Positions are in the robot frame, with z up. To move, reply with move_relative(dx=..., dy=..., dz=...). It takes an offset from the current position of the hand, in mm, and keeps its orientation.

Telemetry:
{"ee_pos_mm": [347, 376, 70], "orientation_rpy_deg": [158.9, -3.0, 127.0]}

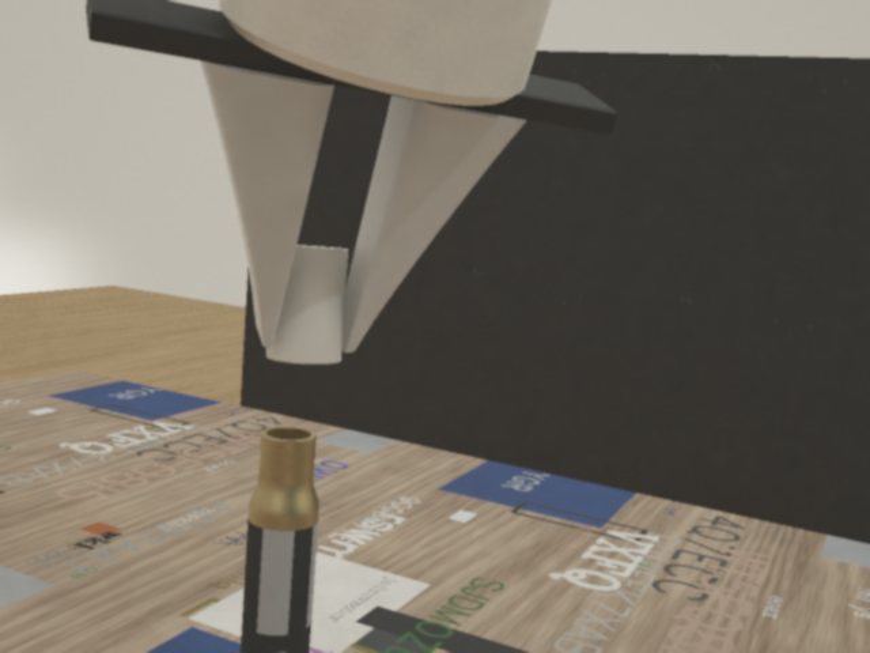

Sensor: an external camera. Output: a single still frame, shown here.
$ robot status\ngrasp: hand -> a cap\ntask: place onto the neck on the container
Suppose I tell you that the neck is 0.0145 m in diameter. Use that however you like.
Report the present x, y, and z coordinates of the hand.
[347, 376, 70]
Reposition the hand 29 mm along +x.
move_relative(dx=29, dy=0, dz=0)
